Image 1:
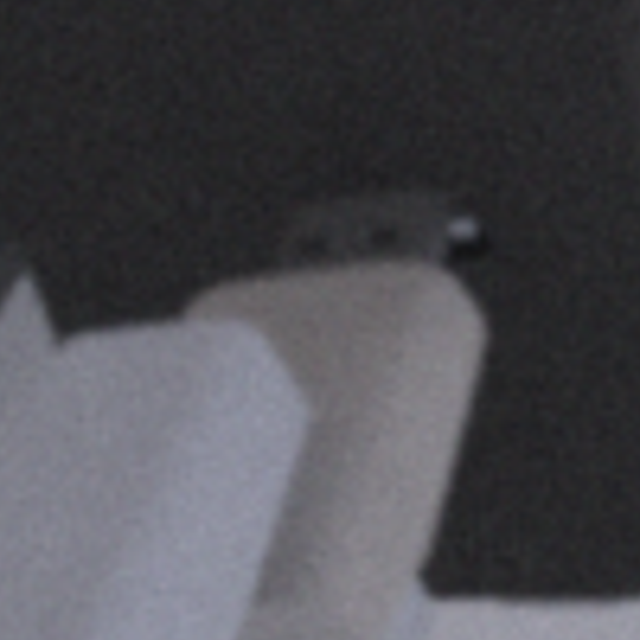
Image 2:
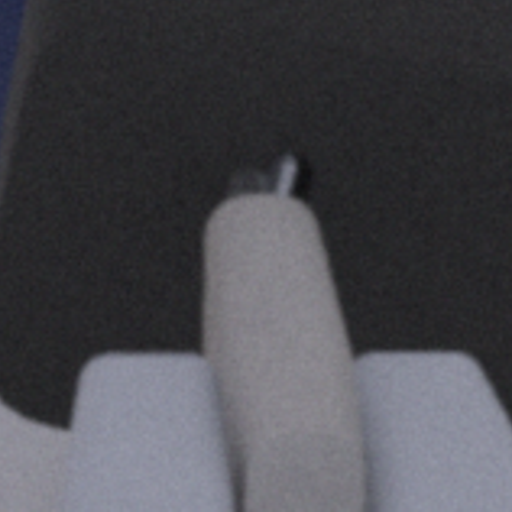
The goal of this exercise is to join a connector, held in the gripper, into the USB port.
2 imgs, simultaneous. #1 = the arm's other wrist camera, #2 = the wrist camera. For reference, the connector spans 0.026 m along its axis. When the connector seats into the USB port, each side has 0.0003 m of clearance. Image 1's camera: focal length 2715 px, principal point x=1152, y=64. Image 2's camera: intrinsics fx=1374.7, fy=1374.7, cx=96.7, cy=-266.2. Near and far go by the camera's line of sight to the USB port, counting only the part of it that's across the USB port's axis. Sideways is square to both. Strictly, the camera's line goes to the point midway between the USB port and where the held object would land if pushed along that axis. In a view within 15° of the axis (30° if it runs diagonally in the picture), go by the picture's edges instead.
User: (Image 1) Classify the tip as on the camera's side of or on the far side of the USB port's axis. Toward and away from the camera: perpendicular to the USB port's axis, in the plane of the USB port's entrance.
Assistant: Camera's side
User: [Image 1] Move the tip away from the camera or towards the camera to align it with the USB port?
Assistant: Away
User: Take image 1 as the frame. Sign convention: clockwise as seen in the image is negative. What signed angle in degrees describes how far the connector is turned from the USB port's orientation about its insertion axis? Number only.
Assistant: 12
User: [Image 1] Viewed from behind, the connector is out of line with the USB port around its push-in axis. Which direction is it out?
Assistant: Counterclockwise
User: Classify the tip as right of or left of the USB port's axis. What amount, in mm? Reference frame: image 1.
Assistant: Left, 1.7 mm
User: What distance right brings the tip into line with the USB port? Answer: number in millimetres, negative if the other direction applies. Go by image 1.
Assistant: 1.7
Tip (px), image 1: x=374, y=211
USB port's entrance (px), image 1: x=402, y=238
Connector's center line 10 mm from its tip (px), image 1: x=323, y=366
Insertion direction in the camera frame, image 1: [0.02, -0.67, 0.74]
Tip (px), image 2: x=247, y=223
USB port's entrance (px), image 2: x=280, y=214
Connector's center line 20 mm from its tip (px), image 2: x=287, y=447
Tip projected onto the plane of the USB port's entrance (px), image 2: x=246, y=221
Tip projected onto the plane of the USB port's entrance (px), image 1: x=374, y=208
